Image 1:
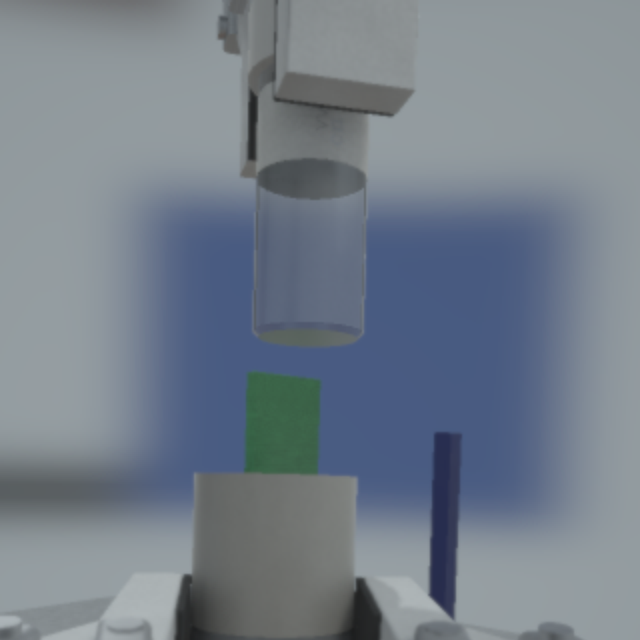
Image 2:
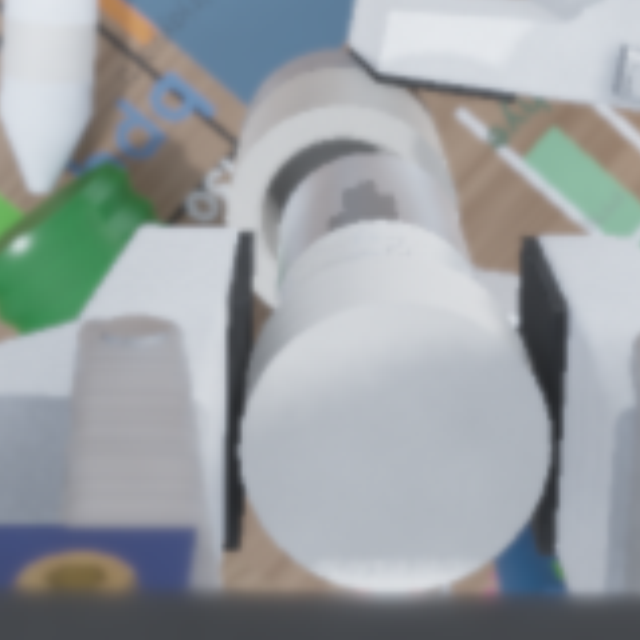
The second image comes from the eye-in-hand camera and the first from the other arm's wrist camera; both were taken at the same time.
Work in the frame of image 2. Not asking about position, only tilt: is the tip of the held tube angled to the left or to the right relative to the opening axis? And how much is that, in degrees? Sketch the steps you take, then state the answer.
Tip at [369, 237]
50 mm back along its center line: [392, 422]
If it were straight, that would be at [389, 421]
The difference has a component of 3.1 px to the right
At about 13.15 px/mm, that's 3.1 / 13.15 = 0.2 mm
Its back end leans asin(0.2 / 50) = 0° that way
Final answer: 0 deg
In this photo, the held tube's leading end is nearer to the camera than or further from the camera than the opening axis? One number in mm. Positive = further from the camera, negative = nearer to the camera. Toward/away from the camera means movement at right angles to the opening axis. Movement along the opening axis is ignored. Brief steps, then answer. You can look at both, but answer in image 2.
Image 2: tip at [369, 237], opening at [342, 218]
Image 1: tip at [307, 338], opening at [275, 475]
Let g be the gap along the axis, d the offset away from image 2's camera, and s the offset to the right in image 2
s ≈ 2.8 mm
In image 2 it looks 2.2 mm out along the axis: 0.27 g + 0.96 d - 0.02 s = 2.2
In image 1 it looks 23.5 mm out along the axis: 1.0 g + 0.02 s = 23.5
Solving: g = 23.4 mm, d = -4.2 mm
Final answer: -4.2
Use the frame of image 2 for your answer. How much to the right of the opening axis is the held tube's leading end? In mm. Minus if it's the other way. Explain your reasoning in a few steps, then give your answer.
Tip at [369, 237], opening at [342, 218]
Gap along the axis ≈ 23.4 mm
Pushed straight in, it lands at [363, 182]
Its miss has a component of 23.3 px to the right
Scale that way ≈ 8.37 px/mm
Offset = 23.3 / 8.37 = 2.8 mm
Final answer: 2.8
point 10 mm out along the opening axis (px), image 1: [277, 417]
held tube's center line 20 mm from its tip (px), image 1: [310, 221]
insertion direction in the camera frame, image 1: [-0.02, 1.00, -0.01]
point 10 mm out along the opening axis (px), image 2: [343, 242]
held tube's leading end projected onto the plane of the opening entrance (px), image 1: [304, 475]
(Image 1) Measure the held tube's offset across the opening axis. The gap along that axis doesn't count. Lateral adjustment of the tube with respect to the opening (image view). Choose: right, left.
Left
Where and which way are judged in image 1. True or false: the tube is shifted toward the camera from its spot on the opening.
True
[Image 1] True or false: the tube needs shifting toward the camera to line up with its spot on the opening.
False
